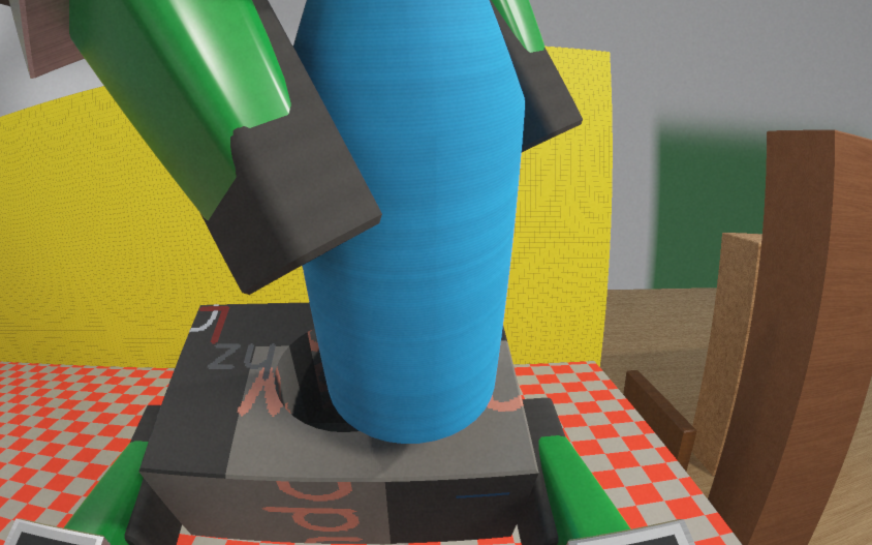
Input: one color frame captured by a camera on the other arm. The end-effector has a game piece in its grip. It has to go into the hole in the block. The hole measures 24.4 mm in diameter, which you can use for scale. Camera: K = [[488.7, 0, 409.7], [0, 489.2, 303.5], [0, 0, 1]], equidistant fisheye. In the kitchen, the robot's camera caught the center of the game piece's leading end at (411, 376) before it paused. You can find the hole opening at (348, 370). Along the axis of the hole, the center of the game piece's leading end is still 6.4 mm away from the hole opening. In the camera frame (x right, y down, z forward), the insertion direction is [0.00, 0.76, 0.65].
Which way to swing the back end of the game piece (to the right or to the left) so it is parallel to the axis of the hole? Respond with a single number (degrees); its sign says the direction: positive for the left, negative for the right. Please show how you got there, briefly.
Leading end at (411, 376)
30 mm back along its center line: (403, 181)
If it were straight, that would be at (411, 183)
The difference has a component of 7.8 px to the left
At about 9.57 px/mm, that's 7.8 / 9.57 = 0.8 mm
Its back end leans asin(0.8 / 30) = 2° that way, so its leading end points to the right
Answer: -2

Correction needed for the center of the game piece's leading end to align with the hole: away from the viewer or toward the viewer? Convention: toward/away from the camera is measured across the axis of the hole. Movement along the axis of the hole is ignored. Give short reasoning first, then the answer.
Leading end at (411, 376), hole at (348, 370)
Gap along the axis ≈ 6.4 mm
Pushed straight in, it lands at (411, 404)
Its miss has a component of 37.8 px toward the viewer
Scale that way ≈ 4.86 px/mm
Offset = 37.8 / 4.86 = 7.8 mm
Answer: away

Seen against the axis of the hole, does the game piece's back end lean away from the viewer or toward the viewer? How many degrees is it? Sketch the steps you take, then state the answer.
If it were straight, the game piece would be seen about 41° from end-on
It's seen about 42° from end-on
Its back end leans 42 - 41 = 1° away from the viewer, so its leading end points toward the viewer
Answer: away, 1°

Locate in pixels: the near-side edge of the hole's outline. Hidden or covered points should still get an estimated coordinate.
(349, 432)

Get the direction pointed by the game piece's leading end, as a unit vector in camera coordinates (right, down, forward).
[0.03, 0.77, 0.64]

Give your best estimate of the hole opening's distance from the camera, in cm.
8.0 cm
